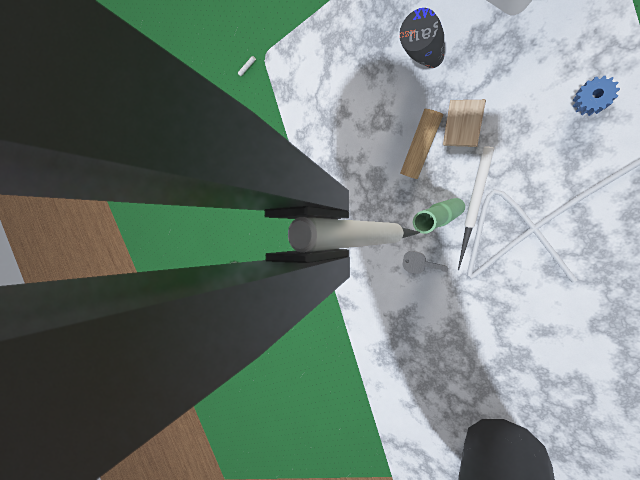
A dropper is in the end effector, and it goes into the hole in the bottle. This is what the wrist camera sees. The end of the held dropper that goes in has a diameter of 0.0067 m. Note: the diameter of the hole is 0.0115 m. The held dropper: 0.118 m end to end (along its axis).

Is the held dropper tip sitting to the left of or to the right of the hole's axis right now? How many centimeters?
0.02 cm left
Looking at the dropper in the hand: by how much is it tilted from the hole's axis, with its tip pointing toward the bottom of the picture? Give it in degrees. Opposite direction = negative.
7.6
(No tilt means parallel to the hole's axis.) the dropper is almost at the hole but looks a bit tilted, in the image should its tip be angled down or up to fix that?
its tip should be angled up.
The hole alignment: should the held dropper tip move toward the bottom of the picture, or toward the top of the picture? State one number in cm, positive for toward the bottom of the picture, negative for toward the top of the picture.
-0.48
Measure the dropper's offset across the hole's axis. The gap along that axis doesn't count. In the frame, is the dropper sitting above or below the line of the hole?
Below
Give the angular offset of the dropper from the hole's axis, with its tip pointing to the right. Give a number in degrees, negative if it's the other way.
1.1
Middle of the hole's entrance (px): x=424, y=222
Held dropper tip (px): x=418, y=232
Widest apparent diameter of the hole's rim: 19 px
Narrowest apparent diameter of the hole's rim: 18 px
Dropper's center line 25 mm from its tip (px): x=406, y=232
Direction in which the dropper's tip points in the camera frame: [0.51, -0.03, 0.86]
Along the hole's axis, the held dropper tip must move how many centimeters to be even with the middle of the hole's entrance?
Unclear from nearly end-on: roughly 0.40 to 2.50 cm. A side view would settle it.
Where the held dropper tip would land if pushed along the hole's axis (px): x=423, y=229
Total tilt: 7.7 degrees
